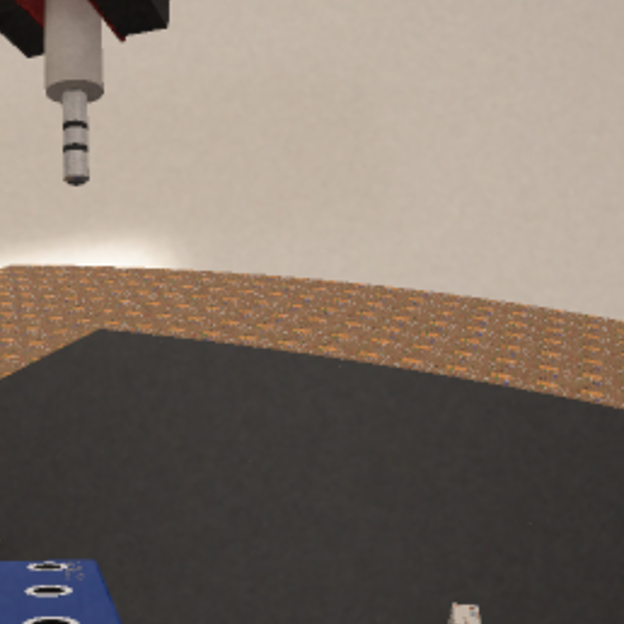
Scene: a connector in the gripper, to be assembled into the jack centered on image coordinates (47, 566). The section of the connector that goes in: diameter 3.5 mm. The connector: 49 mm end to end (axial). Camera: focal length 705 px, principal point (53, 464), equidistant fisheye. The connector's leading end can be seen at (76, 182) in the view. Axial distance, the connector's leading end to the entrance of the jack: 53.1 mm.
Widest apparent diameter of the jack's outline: 28 px
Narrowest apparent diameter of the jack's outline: 5 px
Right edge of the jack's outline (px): (61, 566)
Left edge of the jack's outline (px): (33, 567)
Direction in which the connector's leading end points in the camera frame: [0.01, 1.00, 0.05]
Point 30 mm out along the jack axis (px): (45, 356)
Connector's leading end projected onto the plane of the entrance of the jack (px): (81, 578)
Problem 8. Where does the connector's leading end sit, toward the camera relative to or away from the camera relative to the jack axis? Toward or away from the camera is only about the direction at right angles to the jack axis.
Toward
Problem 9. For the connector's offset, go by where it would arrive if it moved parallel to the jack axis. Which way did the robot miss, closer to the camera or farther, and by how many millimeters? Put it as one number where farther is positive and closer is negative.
-8 mm
